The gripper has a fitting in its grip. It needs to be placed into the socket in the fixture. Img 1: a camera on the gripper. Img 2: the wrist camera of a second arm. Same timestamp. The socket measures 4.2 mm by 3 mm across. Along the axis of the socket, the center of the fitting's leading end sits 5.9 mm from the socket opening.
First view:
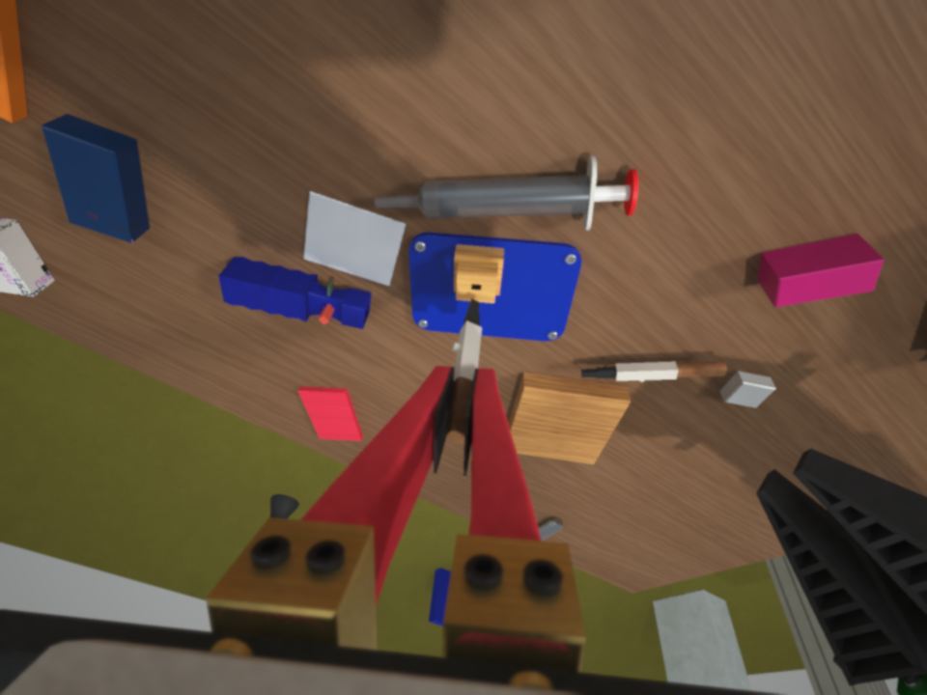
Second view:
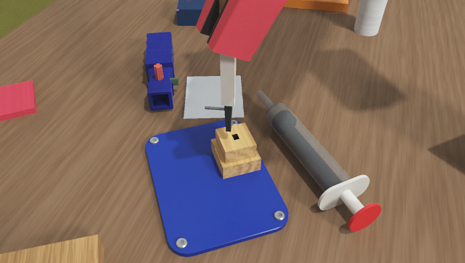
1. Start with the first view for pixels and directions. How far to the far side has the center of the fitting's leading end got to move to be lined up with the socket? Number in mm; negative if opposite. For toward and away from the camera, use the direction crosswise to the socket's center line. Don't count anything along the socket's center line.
-3.5
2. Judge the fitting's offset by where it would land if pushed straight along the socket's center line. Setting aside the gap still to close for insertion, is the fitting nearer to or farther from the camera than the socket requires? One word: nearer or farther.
farther
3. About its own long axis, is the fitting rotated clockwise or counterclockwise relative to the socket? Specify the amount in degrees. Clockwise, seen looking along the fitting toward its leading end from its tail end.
Can't tell exactly from this view: probably between 30° clockwise and 1° counterclockwise. A closer look or another angle would help.
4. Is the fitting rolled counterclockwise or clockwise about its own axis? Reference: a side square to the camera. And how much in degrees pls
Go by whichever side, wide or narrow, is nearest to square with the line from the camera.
Unclear from this view: somewhere between 29° clockwise and 4° counterclockwise. A closer look or another angle would help.
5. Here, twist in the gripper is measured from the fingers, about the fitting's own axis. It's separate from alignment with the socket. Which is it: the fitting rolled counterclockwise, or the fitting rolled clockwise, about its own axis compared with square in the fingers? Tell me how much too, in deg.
Can't tell exactly from this view: somewhere between 40° clockwise and 8° clockwise. A closer look or another angle would help.
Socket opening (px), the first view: x=476, y=287
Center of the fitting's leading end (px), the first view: x=474, y=302
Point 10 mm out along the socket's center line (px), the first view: x=474, y=301
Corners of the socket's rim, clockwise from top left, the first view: x=471, y=283, x=481, y=284, x=480, y=290, x=471, y=289
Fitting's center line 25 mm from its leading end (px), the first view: x=469, y=342
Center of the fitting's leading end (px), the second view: x=228, y=129
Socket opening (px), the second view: x=235, y=136
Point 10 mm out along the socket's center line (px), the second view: x=235, y=121
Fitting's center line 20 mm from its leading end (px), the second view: x=228, y=96
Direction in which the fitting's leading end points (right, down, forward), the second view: [0.00, 0.73, 0.68]
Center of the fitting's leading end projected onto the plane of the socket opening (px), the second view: x=228, y=138
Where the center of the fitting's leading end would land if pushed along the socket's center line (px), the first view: x=475, y=293
